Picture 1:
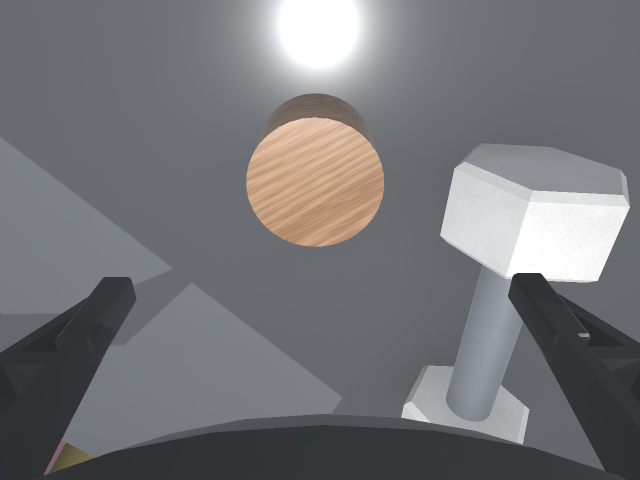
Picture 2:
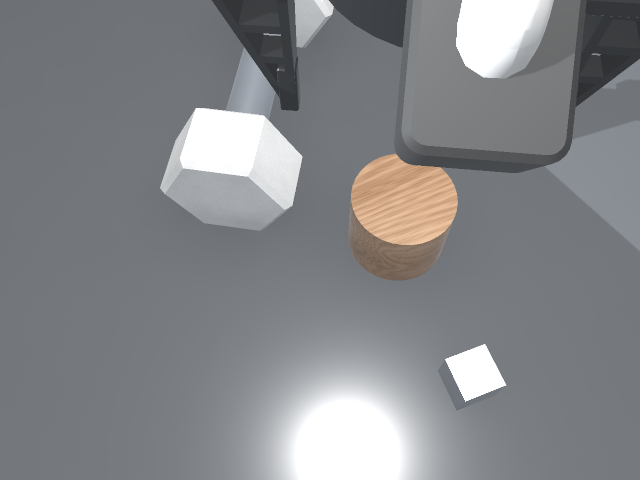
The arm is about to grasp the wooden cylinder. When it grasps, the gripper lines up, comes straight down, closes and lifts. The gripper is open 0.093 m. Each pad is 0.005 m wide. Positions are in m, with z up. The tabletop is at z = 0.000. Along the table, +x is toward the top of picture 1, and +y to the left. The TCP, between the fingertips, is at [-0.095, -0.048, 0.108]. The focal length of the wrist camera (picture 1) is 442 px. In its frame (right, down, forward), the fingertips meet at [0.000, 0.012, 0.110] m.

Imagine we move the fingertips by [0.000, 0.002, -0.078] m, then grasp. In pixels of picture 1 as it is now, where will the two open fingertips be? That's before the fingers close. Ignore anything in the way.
[200, 175] and [432, 173]

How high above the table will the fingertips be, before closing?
0.030 m

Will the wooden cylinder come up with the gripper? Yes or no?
Yes
